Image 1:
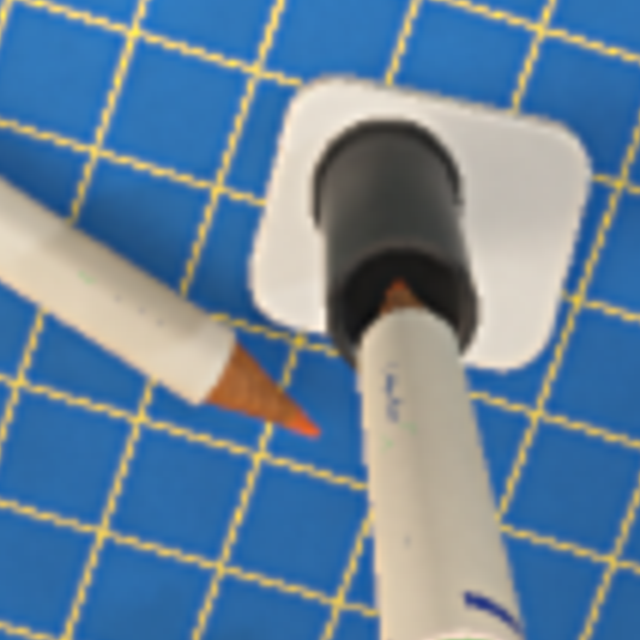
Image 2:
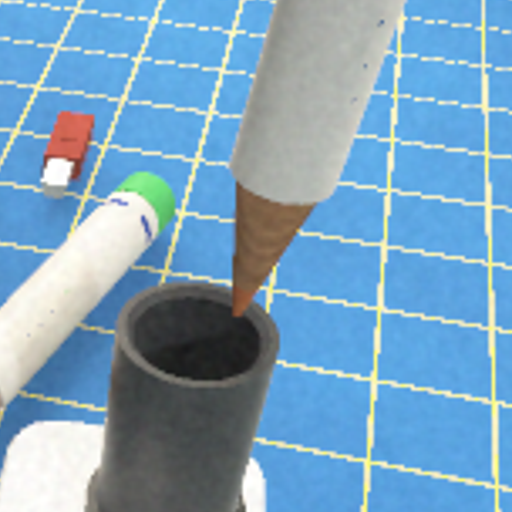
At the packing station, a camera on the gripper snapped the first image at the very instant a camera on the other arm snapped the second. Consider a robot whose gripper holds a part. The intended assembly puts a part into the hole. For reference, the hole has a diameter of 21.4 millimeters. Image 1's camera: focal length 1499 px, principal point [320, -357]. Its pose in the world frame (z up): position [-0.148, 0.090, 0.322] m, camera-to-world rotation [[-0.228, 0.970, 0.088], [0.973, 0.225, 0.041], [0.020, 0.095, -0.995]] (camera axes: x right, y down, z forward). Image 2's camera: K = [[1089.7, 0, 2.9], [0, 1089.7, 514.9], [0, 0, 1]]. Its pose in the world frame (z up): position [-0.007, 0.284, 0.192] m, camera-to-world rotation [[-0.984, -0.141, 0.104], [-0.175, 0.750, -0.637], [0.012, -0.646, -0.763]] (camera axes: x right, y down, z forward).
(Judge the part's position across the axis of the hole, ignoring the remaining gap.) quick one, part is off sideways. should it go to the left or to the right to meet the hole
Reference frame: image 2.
to the left
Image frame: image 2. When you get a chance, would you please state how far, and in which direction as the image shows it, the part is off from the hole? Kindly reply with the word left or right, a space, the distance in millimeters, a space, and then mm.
right 5.6 mm
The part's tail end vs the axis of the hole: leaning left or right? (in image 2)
Right
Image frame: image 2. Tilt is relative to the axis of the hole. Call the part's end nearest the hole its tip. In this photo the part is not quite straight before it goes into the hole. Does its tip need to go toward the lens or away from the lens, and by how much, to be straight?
Away from the lens, 1.8°
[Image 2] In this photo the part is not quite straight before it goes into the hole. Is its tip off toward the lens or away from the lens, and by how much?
Toward the lens, 1.8°
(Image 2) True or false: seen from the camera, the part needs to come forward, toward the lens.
True
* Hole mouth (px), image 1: [402, 311]
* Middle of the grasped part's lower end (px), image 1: [398, 286]
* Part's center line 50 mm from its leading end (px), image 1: [422, 444]
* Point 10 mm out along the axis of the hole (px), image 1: [407, 344]
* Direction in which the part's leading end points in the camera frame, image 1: [-0.01, -0.01, 1.00]
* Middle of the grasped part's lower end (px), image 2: [236, 314]
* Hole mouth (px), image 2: [197, 331]
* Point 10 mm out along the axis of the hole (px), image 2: [207, 282]
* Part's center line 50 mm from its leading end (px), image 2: [336, 10]
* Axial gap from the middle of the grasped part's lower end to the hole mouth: 2.7 mm
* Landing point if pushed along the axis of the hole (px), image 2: [233, 327]
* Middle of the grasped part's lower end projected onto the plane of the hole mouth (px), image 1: [397, 278]
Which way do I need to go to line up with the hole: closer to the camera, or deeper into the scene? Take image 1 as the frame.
Deeper into the scene.
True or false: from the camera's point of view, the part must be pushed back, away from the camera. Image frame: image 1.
True
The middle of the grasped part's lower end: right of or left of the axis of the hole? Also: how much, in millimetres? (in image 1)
Left, 0.1 mm
